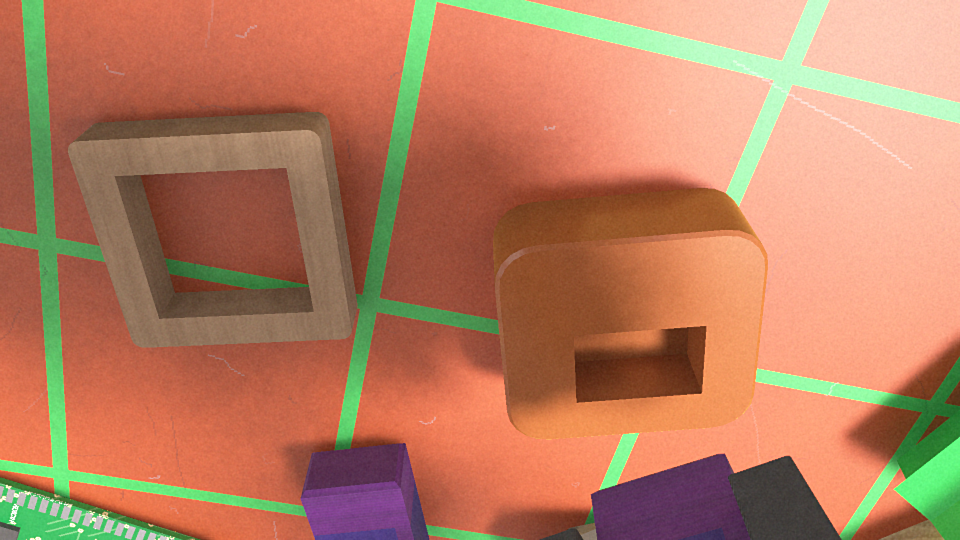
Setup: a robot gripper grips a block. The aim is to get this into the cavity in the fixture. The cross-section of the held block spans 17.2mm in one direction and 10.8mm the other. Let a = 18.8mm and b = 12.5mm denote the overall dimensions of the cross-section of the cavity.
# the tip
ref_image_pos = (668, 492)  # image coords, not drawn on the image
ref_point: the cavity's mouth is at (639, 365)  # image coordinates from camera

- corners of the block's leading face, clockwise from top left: (598, 490), (717, 453), (737, 494), (623, 527)
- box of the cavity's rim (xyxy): [573, 325, 706, 402]
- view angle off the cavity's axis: 39°
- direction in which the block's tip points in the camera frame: [-0.01, -0.62, 0.79]
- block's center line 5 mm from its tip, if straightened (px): (677, 523)
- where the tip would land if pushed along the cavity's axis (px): (639, 387)
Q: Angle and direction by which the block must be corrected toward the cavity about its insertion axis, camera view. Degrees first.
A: 21° clockwise
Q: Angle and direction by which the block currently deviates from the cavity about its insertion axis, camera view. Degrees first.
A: 21° counterclockwise
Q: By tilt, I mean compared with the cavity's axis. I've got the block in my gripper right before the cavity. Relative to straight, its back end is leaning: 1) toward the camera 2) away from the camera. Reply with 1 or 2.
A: 2
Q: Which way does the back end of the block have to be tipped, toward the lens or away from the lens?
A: Toward the lens
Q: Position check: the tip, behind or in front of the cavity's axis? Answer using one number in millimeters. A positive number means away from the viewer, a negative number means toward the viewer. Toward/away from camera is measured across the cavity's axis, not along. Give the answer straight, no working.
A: 4.1
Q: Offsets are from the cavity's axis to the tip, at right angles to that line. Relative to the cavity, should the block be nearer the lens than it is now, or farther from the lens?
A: Nearer
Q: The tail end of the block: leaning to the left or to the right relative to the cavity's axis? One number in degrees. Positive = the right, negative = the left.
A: -2
